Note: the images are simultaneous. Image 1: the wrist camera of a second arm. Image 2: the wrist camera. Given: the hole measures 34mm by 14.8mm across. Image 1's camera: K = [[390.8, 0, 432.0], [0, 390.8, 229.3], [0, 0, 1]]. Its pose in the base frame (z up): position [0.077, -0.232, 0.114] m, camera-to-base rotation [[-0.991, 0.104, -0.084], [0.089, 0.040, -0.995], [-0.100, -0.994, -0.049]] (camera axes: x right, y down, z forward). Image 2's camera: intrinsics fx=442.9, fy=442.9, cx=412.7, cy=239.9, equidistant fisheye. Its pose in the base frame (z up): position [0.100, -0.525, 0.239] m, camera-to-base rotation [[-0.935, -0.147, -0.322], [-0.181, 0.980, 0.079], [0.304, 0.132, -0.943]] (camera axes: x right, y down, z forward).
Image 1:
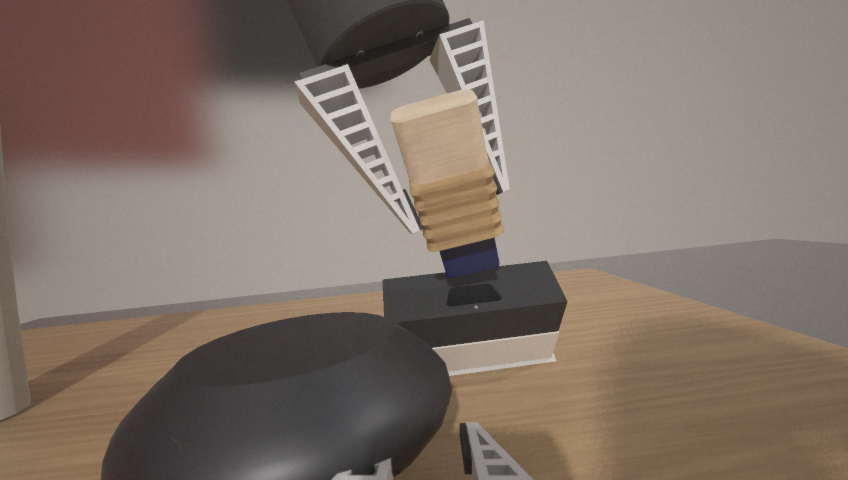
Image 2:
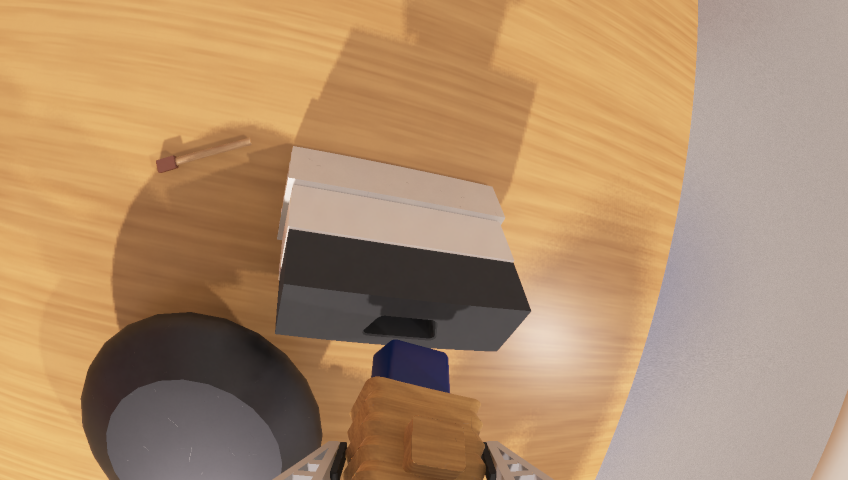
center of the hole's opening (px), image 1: [472, 293]
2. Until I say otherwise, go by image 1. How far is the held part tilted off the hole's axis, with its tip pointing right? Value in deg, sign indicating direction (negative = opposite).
13
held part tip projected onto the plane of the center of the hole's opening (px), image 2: [409, 320]
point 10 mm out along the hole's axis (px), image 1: [472, 282]
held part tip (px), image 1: [472, 266]
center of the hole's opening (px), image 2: [403, 328]
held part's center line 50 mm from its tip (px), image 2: [413, 463]
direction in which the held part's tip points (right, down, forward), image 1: [0.24, 0.81, 0.54]
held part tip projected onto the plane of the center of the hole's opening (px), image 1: [471, 285]
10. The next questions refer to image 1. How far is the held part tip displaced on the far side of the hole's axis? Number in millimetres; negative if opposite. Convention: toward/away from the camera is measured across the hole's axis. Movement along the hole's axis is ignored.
6.3
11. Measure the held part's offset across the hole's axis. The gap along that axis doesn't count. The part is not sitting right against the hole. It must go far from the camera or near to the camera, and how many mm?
Near to the camera, by 6.3 mm.
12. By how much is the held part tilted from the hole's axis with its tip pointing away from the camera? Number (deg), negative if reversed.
-5
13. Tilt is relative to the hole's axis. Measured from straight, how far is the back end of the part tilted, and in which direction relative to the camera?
5°, away from the camera
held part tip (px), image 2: [414, 355]
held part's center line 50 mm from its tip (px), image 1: [454, 195]
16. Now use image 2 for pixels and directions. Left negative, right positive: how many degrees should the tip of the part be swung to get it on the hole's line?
-7°
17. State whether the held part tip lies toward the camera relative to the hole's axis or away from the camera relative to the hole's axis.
toward
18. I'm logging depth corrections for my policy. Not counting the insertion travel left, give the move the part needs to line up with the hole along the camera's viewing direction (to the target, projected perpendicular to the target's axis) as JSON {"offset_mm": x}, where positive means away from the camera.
{"offset_mm": 5.7}
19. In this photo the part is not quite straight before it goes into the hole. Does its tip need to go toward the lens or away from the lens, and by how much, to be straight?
Toward the lens, 12°
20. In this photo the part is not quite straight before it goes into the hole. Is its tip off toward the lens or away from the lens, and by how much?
Away from the lens, 12°
